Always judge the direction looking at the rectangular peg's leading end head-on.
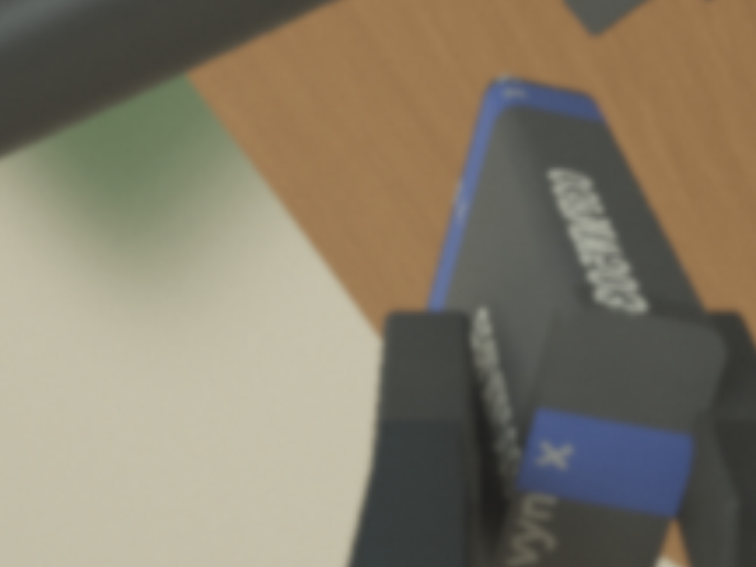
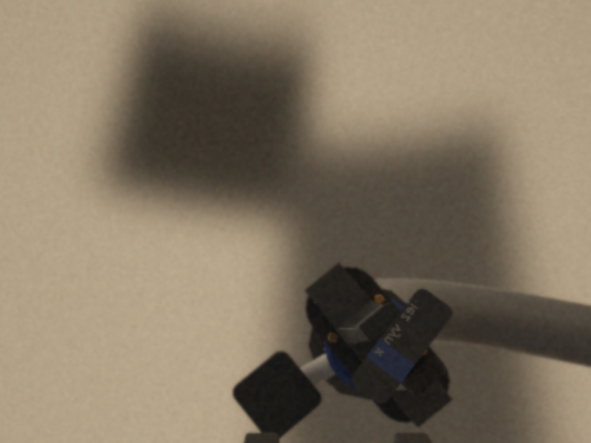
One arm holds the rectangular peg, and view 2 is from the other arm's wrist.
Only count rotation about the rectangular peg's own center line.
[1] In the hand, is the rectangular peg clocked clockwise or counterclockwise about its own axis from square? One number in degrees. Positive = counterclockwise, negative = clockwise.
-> +14

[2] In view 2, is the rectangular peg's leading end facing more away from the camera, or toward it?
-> Toward

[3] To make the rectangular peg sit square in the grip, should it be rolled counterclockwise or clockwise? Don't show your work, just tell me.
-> Clockwise

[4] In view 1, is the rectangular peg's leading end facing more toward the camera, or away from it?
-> Away
